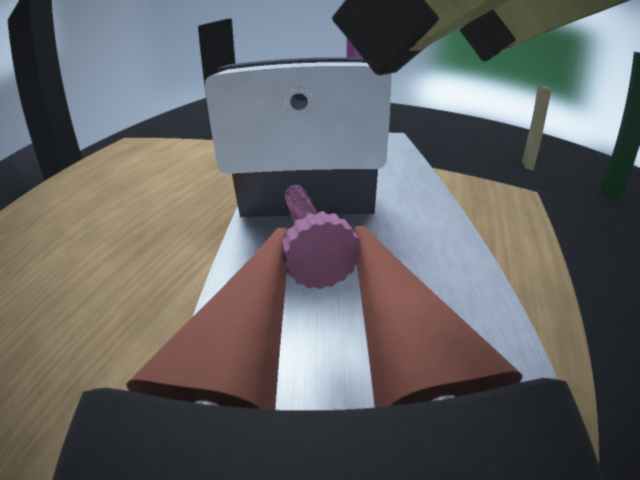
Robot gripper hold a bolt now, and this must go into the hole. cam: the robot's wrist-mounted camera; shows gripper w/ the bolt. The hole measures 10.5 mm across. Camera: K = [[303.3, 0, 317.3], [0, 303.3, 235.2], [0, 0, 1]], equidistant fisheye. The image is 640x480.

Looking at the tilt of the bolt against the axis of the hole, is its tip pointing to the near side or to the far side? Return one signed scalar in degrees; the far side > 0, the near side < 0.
9.4

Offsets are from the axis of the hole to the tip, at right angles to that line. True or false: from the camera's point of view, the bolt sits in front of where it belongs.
False

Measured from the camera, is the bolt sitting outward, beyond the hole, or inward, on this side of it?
Outward

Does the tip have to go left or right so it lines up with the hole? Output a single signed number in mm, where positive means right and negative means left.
-6.7

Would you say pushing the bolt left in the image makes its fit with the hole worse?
No
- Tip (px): (295, 194)
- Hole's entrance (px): (298, 101)
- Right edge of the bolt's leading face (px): (305, 195)
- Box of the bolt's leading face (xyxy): [284, 184, 305, 204]
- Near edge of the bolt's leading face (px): (296, 184)
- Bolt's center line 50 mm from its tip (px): (320, 251)
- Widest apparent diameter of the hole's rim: 18 px
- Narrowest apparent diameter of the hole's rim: 17 px
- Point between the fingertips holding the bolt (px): (321, 234)
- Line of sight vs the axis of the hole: 11.1°
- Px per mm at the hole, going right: 1.7
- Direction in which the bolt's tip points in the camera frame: [-0.22, -0.47, 0.85]
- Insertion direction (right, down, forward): [0.00, -0.59, 0.81]

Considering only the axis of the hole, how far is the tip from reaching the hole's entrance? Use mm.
Hard to tell when looking along the axis: probably 46 to 66 mm. A side view would help.
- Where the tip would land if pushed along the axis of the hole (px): (300, 150)
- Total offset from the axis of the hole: 31.3 mm
